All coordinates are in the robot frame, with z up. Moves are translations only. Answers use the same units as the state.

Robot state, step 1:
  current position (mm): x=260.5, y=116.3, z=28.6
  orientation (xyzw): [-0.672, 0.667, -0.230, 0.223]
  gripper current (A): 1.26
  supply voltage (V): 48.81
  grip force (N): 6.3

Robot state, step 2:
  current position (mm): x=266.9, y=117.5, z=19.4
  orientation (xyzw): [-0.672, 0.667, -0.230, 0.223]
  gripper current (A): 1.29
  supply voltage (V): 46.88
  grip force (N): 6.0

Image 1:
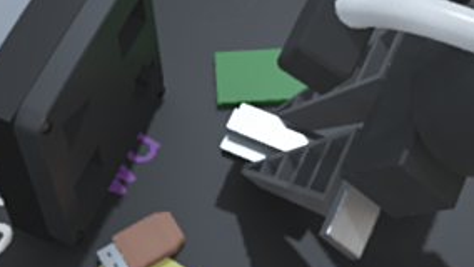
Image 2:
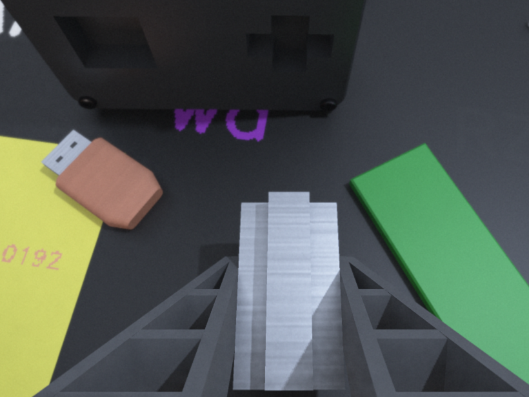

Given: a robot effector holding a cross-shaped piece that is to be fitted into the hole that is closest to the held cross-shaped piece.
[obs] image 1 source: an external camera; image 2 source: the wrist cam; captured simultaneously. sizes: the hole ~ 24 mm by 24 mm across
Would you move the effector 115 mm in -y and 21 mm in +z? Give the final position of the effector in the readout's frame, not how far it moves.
x=266.9, y=2.5, z=40.4
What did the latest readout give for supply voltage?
46.88 V
